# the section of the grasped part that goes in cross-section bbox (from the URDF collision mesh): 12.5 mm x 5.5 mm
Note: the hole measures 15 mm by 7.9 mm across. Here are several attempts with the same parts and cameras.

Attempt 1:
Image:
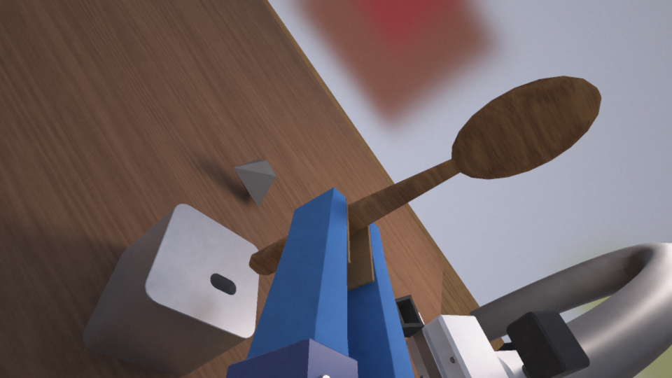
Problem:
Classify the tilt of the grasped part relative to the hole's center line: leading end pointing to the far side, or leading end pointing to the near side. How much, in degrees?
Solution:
7 degrees to the far side

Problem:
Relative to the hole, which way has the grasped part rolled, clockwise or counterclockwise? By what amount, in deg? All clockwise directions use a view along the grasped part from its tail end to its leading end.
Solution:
13 degrees clockwise

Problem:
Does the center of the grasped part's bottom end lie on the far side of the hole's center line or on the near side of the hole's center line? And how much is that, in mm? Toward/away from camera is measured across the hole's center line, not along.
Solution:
0 mm
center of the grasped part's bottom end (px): (254, 267)
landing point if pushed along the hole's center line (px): (226, 287)

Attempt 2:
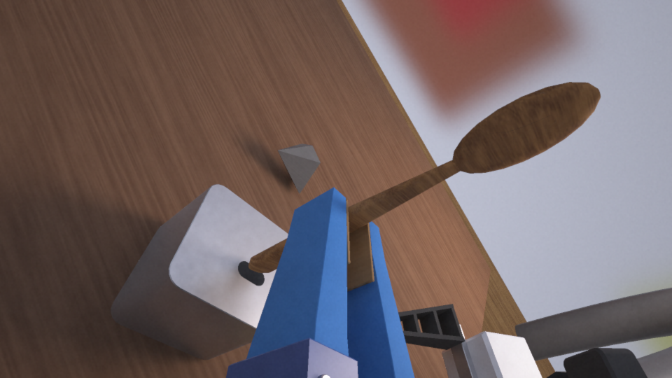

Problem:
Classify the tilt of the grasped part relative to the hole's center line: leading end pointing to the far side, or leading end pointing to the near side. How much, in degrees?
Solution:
1 degree to the near side

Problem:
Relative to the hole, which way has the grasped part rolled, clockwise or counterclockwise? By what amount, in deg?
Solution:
13 degrees counterclockwise

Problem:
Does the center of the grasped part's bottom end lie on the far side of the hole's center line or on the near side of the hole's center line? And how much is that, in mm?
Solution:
3 mm to the far side
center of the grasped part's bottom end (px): (254, 267)
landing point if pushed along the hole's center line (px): (254, 268)

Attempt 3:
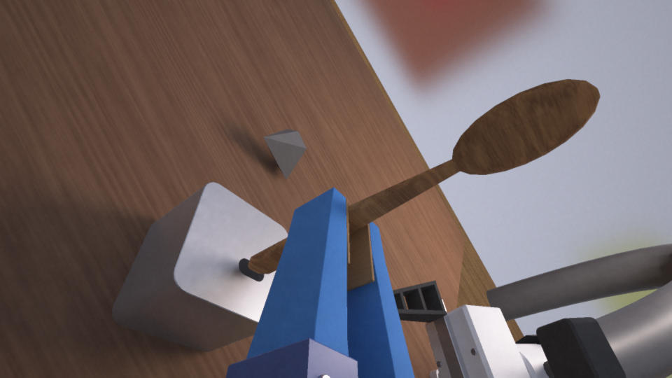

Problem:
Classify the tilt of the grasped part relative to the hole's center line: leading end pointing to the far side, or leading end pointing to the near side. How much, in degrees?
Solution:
0 degrees

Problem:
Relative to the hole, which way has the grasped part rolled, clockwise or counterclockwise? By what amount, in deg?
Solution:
0 degrees

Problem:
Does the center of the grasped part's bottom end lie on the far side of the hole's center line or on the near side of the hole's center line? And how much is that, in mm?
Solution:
0 mm
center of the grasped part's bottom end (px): (254, 268)
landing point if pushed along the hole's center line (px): (251, 269)

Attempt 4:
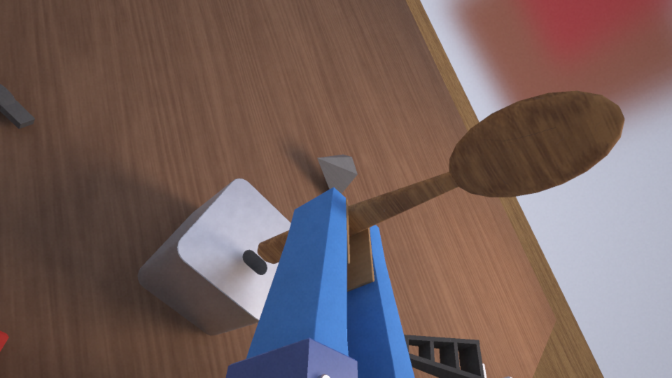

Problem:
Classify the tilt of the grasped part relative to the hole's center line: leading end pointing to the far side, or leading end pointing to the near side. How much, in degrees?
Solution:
0 degrees

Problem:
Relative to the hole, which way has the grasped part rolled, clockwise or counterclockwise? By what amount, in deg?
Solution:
3 degrees clockwise

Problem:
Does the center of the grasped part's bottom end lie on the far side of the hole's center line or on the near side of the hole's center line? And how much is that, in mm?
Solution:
1 mm to the far side
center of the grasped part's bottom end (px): (263, 255)
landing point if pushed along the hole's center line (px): (255, 258)

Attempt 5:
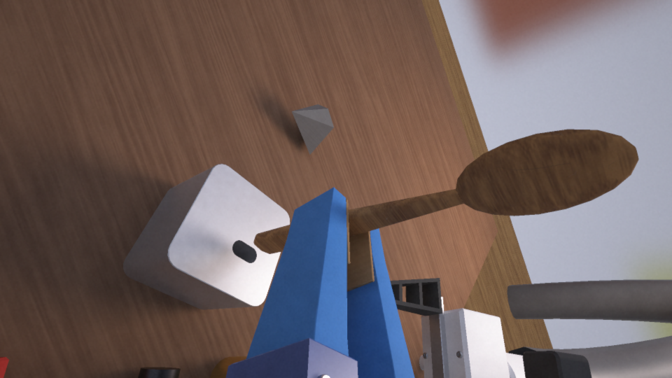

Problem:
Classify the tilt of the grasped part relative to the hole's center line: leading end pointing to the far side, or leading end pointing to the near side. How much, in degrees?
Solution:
1 degree to the far side

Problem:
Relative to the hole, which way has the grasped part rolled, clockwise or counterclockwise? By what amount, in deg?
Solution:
9 degrees clockwise

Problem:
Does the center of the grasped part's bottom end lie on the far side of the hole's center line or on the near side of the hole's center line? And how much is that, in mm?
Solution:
1 mm to the far side
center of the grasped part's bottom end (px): (259, 245)
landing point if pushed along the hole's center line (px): (246, 248)

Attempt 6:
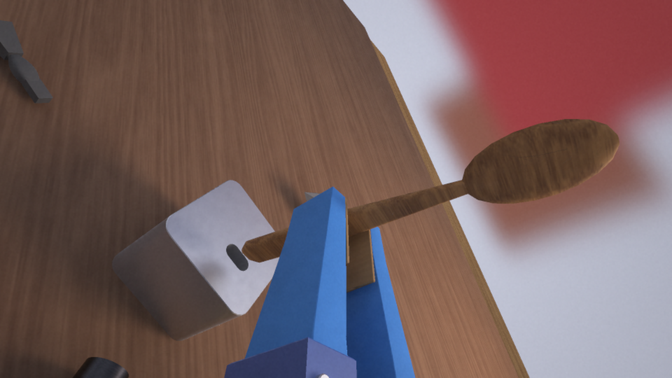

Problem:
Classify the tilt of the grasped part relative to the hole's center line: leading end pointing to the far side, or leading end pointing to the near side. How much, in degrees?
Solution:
0 degrees

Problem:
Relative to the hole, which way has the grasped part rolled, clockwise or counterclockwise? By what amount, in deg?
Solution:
18 degrees counterclockwise

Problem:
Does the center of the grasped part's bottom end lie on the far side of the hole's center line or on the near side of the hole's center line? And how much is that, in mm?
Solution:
6 mm to the near side
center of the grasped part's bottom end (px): (247, 253)
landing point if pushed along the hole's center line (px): (230, 263)

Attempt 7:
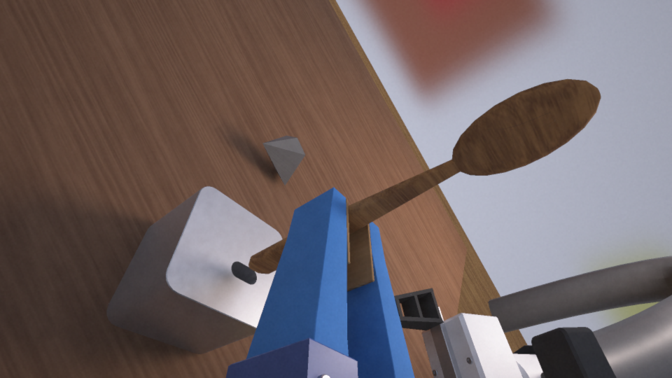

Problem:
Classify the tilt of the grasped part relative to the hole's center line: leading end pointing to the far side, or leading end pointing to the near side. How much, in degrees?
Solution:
0 degrees

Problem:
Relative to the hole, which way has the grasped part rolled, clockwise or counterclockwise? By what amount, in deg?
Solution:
0 degrees

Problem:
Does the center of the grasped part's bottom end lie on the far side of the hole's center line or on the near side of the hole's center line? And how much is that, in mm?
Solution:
0 mm
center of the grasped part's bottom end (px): (254, 267)
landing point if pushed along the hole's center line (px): (244, 273)
